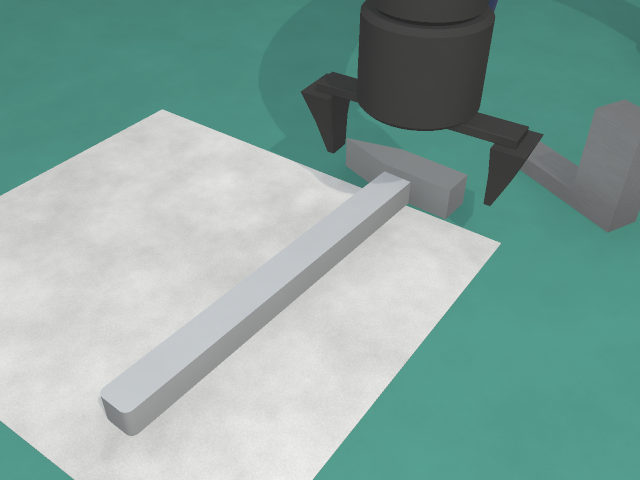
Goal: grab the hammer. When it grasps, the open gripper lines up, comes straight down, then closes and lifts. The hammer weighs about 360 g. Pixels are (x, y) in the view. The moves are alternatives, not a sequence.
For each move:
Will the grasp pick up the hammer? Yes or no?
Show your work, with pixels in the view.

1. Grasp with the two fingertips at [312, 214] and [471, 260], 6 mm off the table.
Way in: clear.
The fingers overlap it by 12 mm from their tips.
Width at the pads: 22 mm
Once gripped, the pads press on it head-on.
Weight: about 360 g
Center of mass: [393, 190], 43 mm horizontally from the middle of where it's gripped
The pads can hold that.
Answer: Yes

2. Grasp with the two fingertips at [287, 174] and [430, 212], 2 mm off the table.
Way in: a finger hits the hammer at [441, 183].
Answer: No

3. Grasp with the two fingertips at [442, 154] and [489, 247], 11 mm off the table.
Way in: clear.
The fingers overlap it by 12 mm from their tips.
They meet a corner or a slope.
That's too steep for friction to hold.
Answer: No

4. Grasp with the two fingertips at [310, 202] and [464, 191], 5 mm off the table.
Way in: clear.
The fingers overlap it by 18 mm from their tips.
Width at the pads: 75 mm
Once gripped, the pads press on it about 15° from head-on.
Weight: about 360 g
Center of mass: [393, 190], 13 mm horizontally from the middle of where it's gripped
The pads can hold that.
Answer: Yes

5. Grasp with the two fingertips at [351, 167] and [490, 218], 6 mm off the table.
Way in: a finger hits the hammer at [355, 144].
Answer: No
